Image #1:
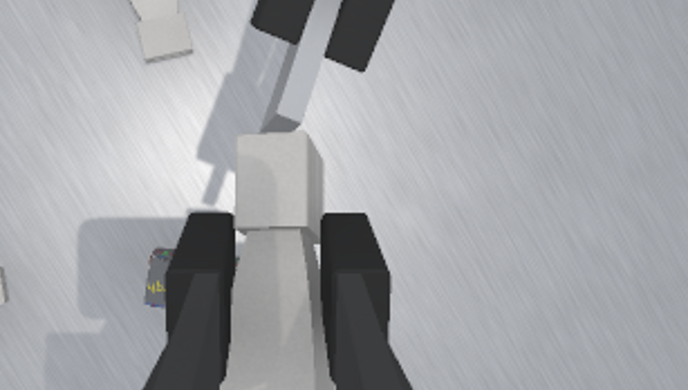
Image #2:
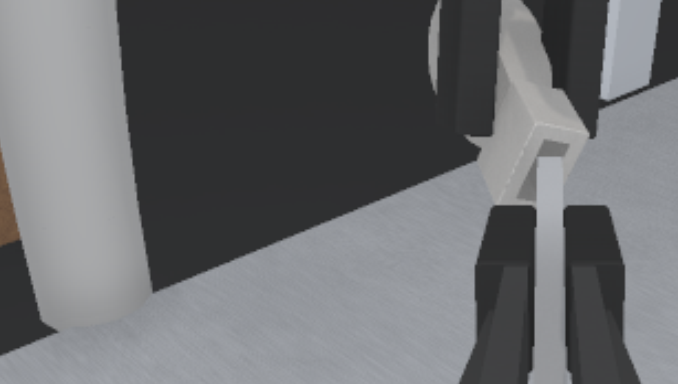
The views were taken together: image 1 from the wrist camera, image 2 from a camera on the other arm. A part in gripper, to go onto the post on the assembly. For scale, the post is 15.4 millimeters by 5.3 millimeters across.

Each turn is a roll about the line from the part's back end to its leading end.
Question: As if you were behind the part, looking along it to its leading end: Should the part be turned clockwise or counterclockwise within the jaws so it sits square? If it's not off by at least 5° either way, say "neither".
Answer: Clockwise

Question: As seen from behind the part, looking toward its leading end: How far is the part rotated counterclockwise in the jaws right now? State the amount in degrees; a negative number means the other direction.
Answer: +11

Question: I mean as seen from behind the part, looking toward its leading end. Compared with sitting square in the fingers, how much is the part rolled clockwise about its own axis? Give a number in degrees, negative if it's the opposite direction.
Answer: -11

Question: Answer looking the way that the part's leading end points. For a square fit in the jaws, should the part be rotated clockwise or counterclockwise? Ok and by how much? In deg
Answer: Clockwise, 11°
